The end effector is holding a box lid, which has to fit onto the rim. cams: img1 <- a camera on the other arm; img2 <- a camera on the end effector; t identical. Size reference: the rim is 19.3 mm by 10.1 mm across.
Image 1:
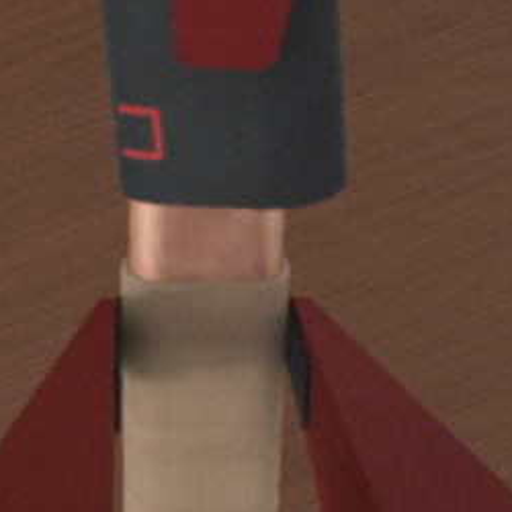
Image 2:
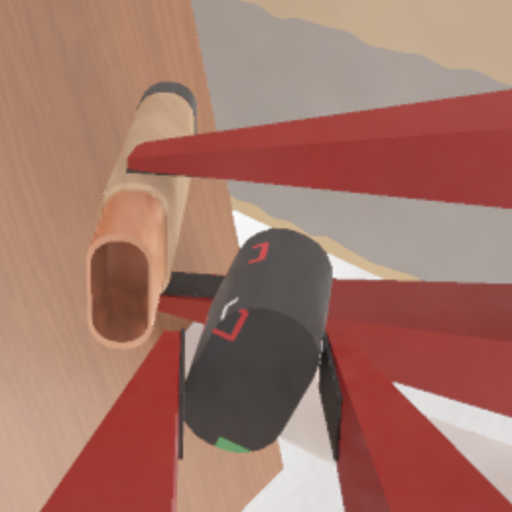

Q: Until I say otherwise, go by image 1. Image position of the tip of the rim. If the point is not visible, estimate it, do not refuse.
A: (207, 121)
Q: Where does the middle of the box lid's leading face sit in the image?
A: (232, 184)
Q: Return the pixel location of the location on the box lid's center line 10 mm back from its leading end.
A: (225, 90)
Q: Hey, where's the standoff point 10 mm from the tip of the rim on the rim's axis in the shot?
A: (209, 42)
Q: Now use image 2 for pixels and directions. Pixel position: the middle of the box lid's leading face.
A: (269, 295)
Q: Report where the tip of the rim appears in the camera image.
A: (119, 292)
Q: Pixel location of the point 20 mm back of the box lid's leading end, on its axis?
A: (251, 369)
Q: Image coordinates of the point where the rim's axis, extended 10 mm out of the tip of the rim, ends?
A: (111, 321)
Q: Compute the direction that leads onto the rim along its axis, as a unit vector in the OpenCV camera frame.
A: [0.07, -0.36, 0.93]
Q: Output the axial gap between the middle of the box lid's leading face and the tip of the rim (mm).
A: 2.0 mm
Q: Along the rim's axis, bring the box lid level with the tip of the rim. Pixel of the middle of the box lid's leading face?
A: (269, 290)
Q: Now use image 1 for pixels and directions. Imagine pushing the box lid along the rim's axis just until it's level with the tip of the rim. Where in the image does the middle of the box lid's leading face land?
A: (232, 202)
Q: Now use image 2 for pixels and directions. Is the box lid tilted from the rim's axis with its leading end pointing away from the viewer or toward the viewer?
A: Toward
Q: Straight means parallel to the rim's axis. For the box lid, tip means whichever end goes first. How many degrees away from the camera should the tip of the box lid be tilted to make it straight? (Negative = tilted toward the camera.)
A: 6°
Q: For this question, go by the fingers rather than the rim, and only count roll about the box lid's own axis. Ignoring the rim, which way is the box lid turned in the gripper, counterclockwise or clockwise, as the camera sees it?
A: It's turned clockwise in the gripper.
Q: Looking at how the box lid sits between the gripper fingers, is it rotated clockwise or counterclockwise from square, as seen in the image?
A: Clockwise
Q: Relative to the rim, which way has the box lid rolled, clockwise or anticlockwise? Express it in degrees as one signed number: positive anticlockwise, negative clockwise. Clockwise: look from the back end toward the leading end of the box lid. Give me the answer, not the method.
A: -23
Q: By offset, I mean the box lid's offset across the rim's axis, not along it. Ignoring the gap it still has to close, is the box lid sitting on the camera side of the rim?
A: Yes
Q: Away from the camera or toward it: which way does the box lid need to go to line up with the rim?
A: away
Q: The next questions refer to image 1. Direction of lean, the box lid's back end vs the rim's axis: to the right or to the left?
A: Left
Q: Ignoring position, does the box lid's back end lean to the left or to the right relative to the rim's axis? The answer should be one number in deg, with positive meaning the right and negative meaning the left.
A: -6
